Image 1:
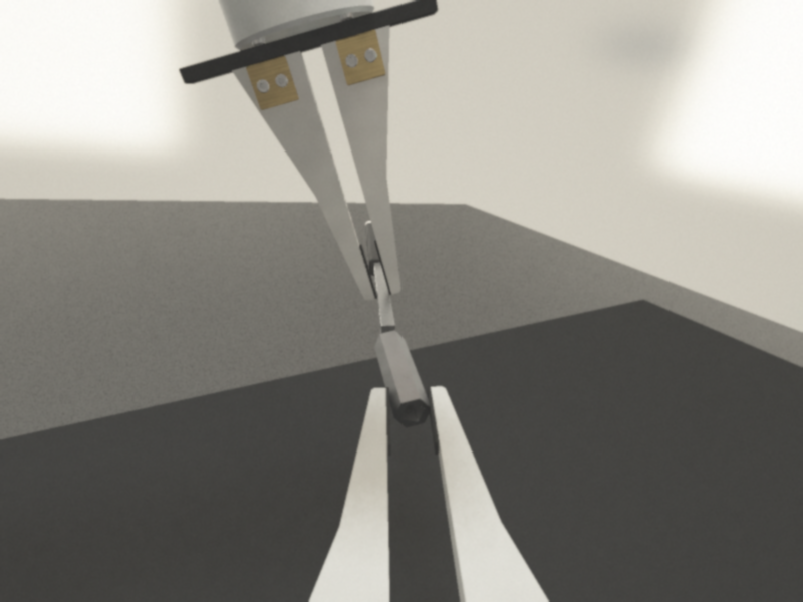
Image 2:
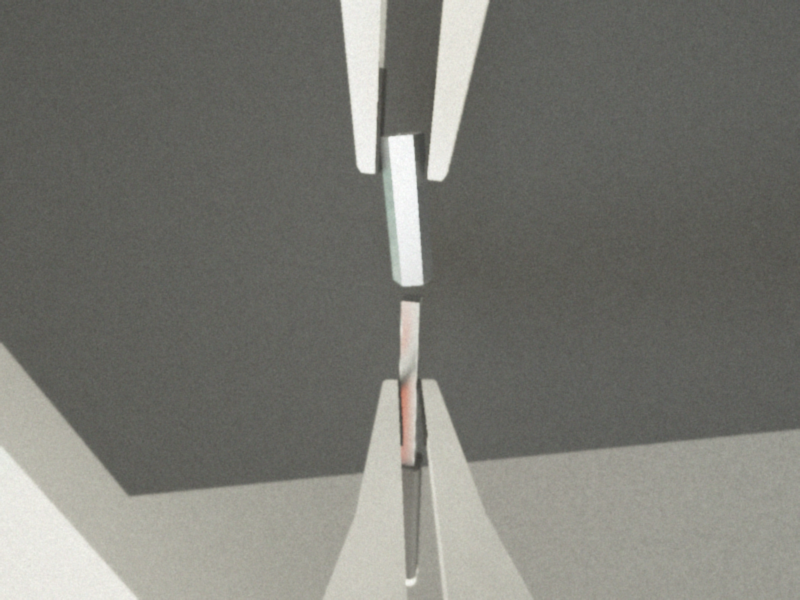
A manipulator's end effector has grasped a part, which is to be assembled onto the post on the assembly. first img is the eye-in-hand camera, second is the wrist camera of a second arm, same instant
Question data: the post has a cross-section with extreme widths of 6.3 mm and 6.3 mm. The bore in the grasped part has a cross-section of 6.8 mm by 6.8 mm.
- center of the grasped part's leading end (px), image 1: (389, 343)
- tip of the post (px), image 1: (388, 331)
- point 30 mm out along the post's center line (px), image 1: (393, 370)
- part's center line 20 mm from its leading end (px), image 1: (398, 368)
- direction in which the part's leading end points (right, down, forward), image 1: [-0.18, -0.46, 0.87]
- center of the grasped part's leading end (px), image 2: (413, 279)
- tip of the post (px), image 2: (411, 298)
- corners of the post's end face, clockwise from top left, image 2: (404, 293), (422, 295), (419, 303), (401, 301)
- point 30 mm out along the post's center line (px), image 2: (413, 214)
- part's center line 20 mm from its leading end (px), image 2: (408, 223)
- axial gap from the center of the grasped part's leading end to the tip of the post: 6.3 mm
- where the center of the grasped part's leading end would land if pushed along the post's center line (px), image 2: (412, 295)
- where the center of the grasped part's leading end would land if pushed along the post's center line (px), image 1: (388, 335)
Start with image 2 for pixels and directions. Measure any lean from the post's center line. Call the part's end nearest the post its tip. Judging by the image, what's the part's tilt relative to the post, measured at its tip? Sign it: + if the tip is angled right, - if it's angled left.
6°
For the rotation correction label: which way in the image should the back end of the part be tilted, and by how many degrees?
Right, 6°
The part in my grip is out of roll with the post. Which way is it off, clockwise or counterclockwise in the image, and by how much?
Clockwise, by 21°.
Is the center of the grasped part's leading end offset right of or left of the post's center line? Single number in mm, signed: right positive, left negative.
0.3
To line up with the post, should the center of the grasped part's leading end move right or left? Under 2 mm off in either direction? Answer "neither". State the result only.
neither
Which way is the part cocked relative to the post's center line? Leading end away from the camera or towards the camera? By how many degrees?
1° towards
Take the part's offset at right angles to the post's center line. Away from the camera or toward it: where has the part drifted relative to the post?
Away from it
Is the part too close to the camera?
No.
